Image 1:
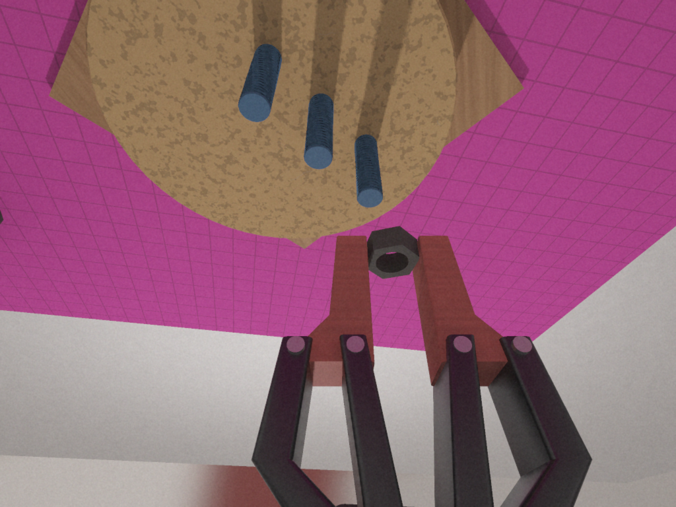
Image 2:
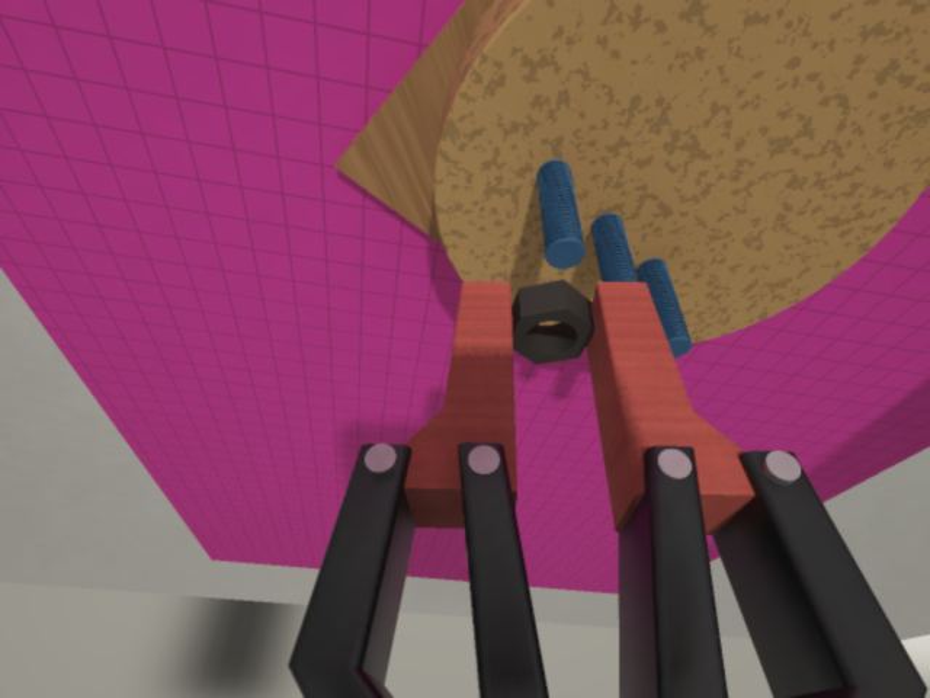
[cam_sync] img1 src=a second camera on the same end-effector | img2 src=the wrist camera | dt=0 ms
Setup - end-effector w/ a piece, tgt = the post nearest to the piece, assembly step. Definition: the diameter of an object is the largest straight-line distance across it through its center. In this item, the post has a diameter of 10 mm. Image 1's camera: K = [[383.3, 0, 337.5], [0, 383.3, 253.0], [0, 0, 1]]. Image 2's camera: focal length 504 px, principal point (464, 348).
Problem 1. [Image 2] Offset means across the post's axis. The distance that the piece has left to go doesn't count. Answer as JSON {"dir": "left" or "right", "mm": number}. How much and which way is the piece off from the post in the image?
{"dir": "left", "mm": 5.2}

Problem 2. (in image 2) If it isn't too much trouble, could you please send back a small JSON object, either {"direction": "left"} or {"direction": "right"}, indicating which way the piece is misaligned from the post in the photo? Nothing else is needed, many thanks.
{"direction": "left"}

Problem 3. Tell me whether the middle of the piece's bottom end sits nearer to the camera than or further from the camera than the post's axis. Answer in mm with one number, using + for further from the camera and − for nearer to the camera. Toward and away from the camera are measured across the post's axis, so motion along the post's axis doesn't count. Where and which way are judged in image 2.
-3.5

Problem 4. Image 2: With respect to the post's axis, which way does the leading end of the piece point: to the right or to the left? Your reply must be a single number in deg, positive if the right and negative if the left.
0

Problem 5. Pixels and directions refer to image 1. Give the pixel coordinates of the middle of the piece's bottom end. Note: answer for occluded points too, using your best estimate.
(389, 243)

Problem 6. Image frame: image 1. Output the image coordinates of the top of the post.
(370, 198)

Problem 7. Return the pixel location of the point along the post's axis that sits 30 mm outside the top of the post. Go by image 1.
(375, 260)

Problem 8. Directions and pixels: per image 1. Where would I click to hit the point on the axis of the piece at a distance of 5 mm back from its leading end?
(391, 254)

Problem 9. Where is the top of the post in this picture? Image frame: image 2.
(565, 255)

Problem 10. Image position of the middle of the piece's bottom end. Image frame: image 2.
(548, 308)

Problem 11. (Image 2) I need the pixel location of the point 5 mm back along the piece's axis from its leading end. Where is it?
(549, 326)

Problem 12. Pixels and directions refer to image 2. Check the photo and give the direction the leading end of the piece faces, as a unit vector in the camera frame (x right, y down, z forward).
[0.03, -0.78, 0.63]

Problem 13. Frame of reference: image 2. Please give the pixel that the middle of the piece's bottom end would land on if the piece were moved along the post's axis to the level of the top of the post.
(542, 247)

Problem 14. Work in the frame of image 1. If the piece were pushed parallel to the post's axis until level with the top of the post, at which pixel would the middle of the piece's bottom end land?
(385, 203)
